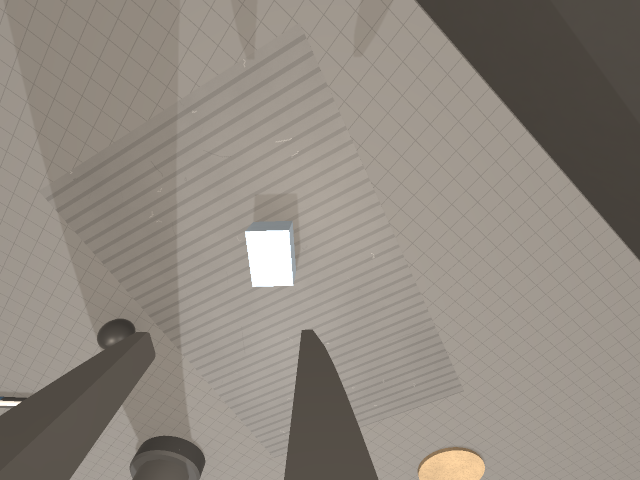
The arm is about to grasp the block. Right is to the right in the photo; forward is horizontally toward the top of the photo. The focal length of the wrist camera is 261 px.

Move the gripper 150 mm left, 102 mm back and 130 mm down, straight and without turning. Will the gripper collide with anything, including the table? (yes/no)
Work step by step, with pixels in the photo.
Path of the gripper's tip: (227, 342) to (135, 333)
Height above the table: 145 mm to 15 mm
After 199 mm, a finger hits the ball at (105, 338).
Answer: yes

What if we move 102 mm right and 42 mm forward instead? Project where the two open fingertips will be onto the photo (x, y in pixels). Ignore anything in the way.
(407, 250) and (581, 247)

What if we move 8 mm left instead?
(134, 343) and (283, 341)
